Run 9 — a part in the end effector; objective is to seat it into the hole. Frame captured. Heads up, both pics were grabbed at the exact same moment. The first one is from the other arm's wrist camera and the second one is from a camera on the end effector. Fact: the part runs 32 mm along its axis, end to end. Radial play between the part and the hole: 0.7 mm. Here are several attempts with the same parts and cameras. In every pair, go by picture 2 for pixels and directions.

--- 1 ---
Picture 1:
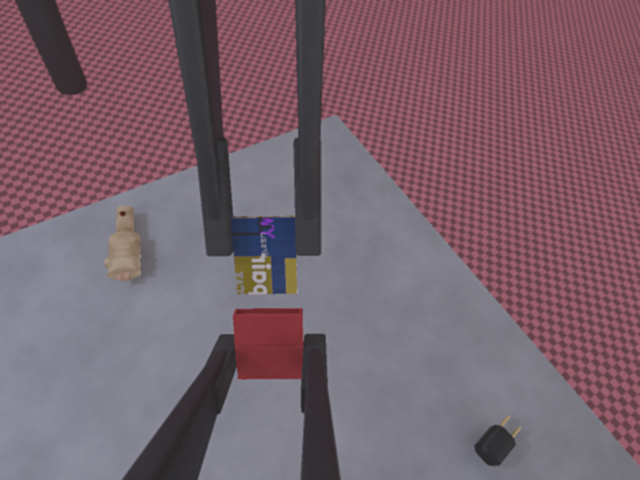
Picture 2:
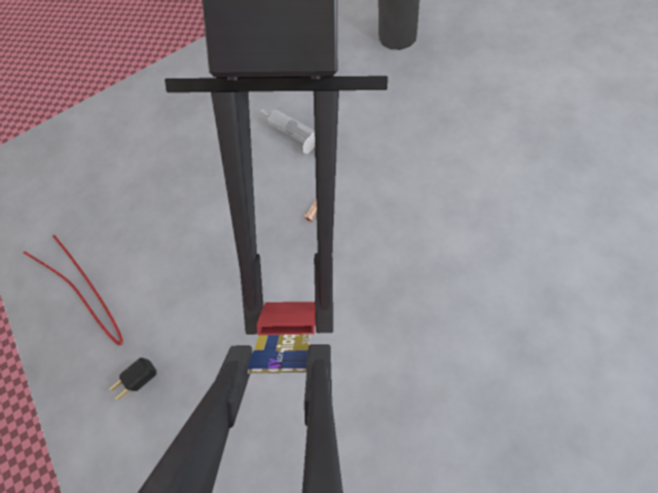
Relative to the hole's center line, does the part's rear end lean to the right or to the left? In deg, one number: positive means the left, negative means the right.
0.0

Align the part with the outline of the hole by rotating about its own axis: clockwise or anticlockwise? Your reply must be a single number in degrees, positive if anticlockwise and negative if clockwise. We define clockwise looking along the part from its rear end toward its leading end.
0.0

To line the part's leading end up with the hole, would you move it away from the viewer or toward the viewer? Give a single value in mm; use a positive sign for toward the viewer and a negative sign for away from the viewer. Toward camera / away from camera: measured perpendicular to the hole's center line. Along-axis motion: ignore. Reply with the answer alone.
0.0

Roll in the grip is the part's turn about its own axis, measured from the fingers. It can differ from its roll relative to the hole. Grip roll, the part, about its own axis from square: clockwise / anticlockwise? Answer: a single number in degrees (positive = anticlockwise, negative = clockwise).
0.0

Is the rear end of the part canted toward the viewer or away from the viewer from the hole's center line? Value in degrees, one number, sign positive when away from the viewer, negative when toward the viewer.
0.0
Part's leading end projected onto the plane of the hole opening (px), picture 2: [285, 329]
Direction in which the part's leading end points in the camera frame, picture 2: [-0.01, -0.23, 0.97]

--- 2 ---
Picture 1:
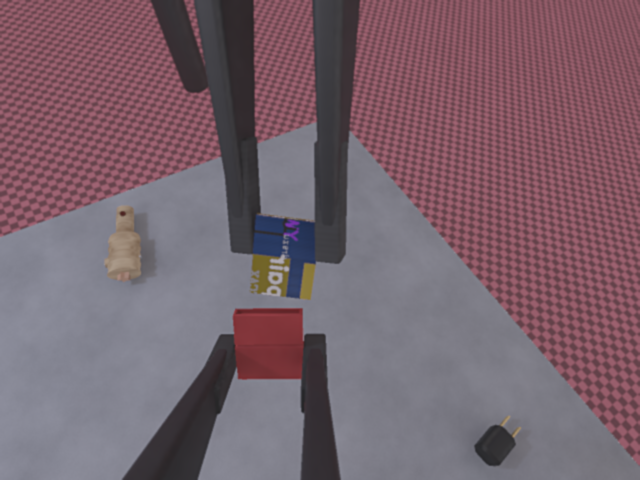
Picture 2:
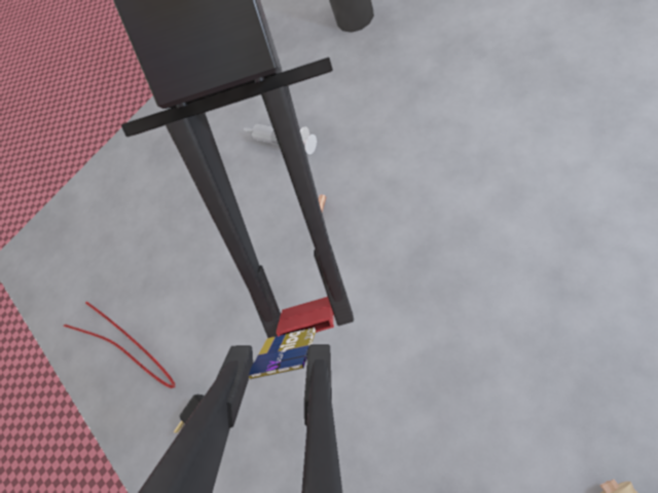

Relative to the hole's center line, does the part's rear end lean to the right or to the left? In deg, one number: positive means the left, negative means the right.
+7.0

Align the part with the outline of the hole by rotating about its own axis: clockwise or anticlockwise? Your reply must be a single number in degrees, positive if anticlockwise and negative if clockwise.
+0.4

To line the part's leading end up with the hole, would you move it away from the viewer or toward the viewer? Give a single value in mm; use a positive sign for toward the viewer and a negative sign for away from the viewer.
-0.6

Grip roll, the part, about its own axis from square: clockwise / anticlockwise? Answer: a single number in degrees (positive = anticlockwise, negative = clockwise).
+16.0

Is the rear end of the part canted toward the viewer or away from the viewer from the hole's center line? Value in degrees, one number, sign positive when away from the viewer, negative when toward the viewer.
+3.6
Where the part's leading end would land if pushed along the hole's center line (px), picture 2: [292, 327]
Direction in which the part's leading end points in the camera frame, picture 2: [0.12, -0.27, 0.95]
